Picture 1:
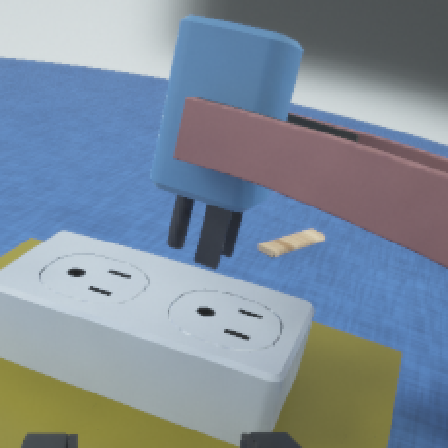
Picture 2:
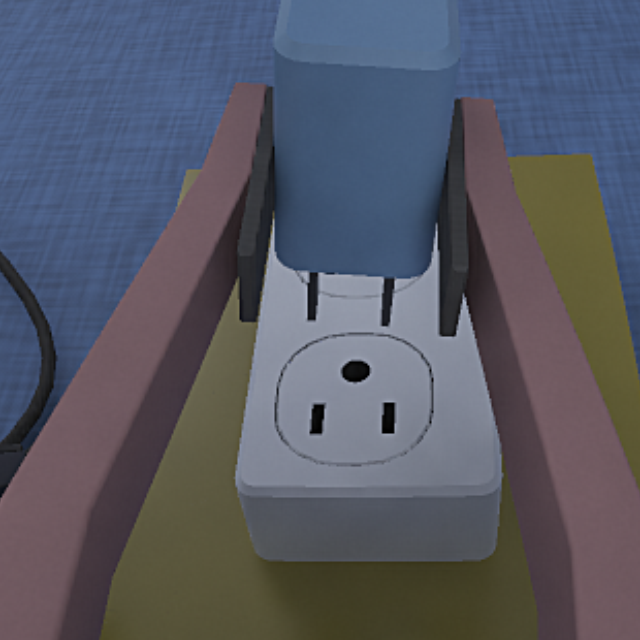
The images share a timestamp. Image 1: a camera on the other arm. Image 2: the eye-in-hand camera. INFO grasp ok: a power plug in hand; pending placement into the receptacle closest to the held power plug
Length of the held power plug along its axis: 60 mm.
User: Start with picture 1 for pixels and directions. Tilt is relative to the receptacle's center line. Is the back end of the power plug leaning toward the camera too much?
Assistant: No

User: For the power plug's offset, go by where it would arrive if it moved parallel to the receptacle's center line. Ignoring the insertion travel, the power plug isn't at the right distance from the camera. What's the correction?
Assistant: Bring it closer to the camera.

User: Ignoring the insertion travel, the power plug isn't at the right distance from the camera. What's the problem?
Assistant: It's too far from the camera.

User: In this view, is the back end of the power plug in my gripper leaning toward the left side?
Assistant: No

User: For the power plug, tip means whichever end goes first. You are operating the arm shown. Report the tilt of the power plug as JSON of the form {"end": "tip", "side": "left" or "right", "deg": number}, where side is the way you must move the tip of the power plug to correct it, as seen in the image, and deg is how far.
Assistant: {"end": "tip", "side": "right", "deg": 5}

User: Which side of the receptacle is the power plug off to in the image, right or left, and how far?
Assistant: Left, 11.1 mm
